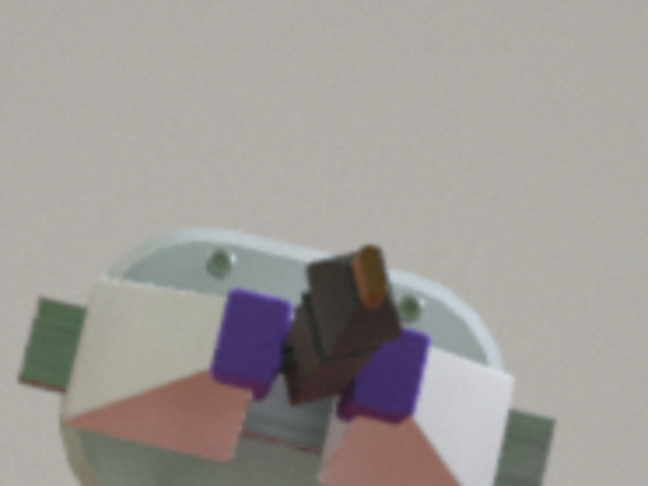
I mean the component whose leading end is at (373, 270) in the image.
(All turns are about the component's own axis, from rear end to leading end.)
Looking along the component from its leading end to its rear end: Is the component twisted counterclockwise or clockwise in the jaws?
counterclockwise
